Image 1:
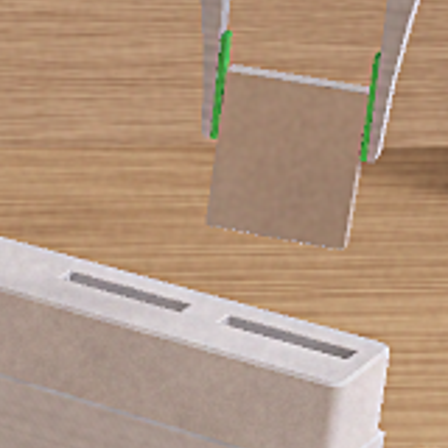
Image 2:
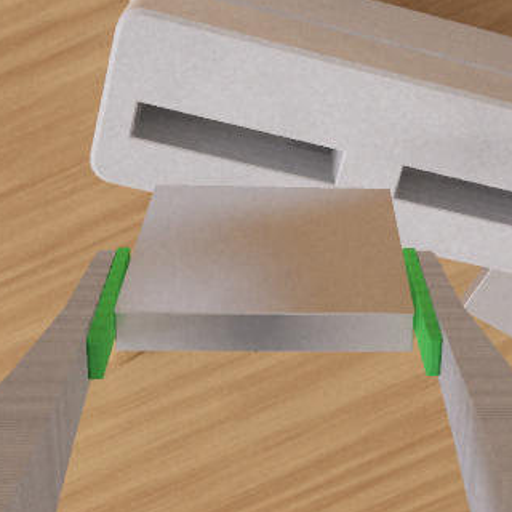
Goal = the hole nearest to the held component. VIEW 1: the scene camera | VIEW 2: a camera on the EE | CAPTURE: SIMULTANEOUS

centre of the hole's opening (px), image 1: [286, 336]
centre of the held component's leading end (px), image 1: [276, 234]
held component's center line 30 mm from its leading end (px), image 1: [294, 114]
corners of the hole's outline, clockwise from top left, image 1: [217, 322], [228, 314], [357, 350], [346, 358]
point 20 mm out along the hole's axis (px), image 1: [296, 260]
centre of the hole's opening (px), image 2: [239, 144]
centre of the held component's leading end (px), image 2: [273, 202]
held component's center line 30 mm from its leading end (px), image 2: [268, 297]
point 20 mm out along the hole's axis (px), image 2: [234, 186]
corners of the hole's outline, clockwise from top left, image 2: [138, 102], [344, 151], [335, 184], [130, 136]
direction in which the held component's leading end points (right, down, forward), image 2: [-0.08, -0.39, 0.92]
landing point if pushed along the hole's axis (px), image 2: [274, 147]
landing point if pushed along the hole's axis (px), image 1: [263, 331]
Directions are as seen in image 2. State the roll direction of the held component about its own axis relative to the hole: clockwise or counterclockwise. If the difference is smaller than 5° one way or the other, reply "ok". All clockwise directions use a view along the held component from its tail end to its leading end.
counterclockwise
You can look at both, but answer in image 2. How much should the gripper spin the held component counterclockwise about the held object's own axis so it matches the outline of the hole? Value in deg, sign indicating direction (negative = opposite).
-13
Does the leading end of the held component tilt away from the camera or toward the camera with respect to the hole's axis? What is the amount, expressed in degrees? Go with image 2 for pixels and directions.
toward, 1°
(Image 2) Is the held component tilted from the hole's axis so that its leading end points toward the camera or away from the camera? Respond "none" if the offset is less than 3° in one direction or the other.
none
